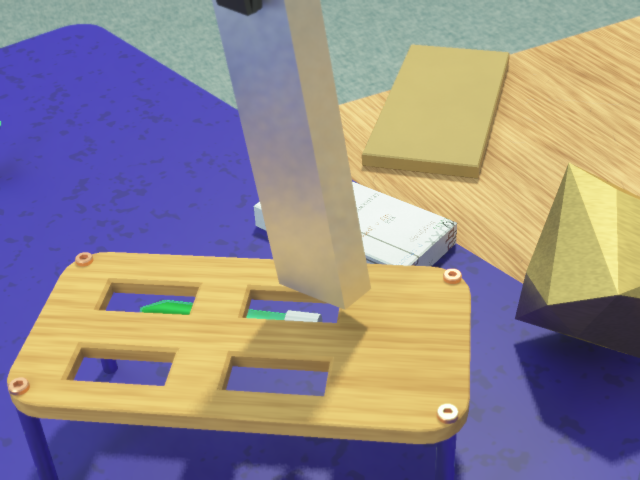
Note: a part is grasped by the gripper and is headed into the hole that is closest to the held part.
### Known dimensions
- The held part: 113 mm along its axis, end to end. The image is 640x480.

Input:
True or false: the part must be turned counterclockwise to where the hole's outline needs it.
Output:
True
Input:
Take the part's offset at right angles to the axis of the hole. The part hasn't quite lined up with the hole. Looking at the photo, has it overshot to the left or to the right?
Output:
It has overshot to the right.
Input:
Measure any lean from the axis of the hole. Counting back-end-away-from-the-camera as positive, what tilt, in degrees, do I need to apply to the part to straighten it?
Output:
-6 degrees
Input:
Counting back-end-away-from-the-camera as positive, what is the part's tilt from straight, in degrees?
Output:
6 degrees
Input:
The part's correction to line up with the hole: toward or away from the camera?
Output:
Away
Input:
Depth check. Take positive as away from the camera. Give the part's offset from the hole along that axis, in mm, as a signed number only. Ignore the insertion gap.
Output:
-2
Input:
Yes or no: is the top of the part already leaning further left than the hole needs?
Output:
yes
